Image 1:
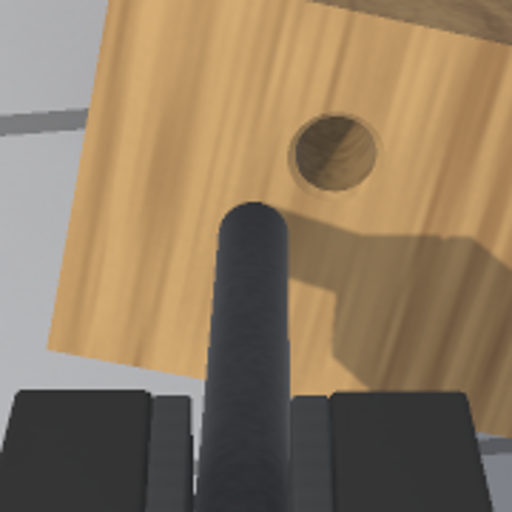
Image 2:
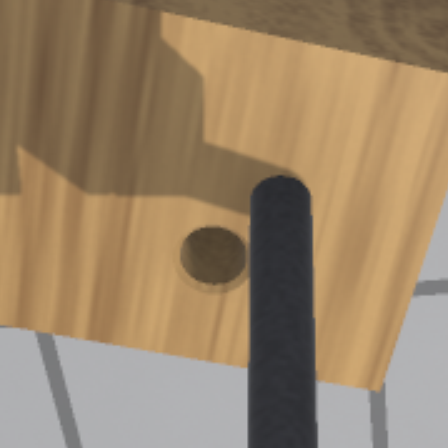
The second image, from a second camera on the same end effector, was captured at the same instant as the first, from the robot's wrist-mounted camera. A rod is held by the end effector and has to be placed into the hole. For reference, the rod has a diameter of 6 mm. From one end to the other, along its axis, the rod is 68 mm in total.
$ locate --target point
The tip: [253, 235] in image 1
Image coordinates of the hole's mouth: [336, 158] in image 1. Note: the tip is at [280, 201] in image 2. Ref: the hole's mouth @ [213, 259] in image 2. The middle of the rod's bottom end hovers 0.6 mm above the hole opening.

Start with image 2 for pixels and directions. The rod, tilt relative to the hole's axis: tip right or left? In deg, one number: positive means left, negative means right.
1

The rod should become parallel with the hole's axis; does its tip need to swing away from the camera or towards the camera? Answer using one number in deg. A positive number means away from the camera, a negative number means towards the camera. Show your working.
If it were straight, the rod would be seen about 31° from end-on
It's seen about 40° from end-on
Its tail end leans 40 - 31 = 9° away from the camera, so its tip points towards the camera
So: 9

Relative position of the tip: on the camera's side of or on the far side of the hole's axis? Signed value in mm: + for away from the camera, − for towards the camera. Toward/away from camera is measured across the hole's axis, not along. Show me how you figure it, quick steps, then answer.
Image 2: tip at [280, 201], hole at [213, 259]
Image 1: tip at [253, 235], hole at [336, 158]
Let g be the gap along the axis, d the offset away from image 2's camera, and s the offset to the right in image 2
s ≈ 6.5 mm
In image 2 it looks -6.0 mm out along the axis: 0.55 g + 0.83 d - 0.03 s = -6.0
In image 1 it looks 5.9 mm out along the axis: 0.44 g - 0.89 d - 0.13 s = 5.9
Solving: g = 0.5 mm, d = -7.3 mm
So: -7.3
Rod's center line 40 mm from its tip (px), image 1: [245, 443]
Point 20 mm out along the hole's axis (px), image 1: [343, 277]
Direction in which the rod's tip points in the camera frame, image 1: [0.01, -0.50, 0.87]
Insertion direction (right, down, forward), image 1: [0.01, -0.62, 0.78]
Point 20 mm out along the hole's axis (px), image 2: [206, 385]
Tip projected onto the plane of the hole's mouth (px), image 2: [280, 197]
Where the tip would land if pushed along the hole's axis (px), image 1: [253, 232]
